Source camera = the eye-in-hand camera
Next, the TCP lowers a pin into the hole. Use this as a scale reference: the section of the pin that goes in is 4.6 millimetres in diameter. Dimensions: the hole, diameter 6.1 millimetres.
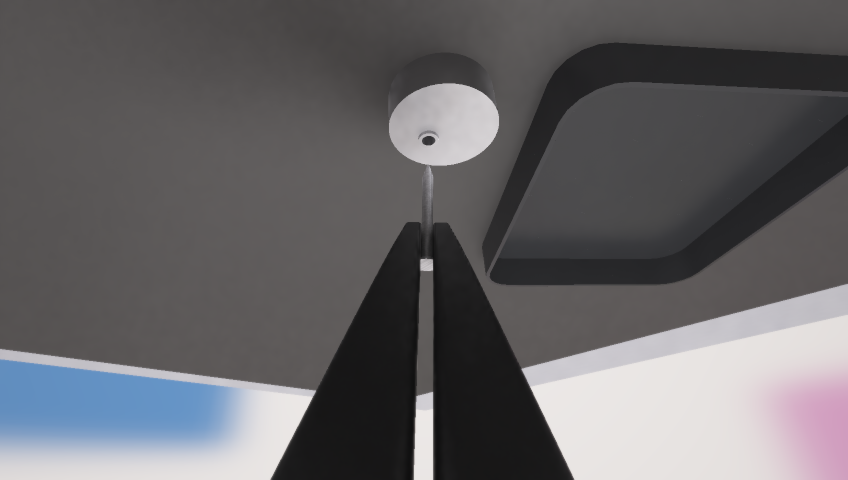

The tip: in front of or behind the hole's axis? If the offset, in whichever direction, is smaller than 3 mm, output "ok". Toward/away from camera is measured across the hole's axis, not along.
ok
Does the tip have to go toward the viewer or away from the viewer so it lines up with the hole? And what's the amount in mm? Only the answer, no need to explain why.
toward, 2 mm
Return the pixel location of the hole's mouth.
(428, 140)
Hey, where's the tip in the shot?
(428, 164)
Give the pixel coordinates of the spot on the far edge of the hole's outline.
(428, 145)
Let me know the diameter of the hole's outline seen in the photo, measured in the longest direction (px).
13 px
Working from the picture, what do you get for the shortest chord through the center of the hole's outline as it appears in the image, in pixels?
10 px
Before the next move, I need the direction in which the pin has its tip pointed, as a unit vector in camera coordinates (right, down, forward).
[0.02, -0.86, 0.51]
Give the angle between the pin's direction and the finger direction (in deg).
22 degrees
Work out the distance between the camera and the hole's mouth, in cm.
19.8 cm
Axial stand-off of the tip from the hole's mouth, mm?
12 mm
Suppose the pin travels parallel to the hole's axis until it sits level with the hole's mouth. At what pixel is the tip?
(426, 144)
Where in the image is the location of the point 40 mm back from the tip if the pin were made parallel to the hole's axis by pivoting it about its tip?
(433, 242)
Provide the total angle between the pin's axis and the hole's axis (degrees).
4 degrees
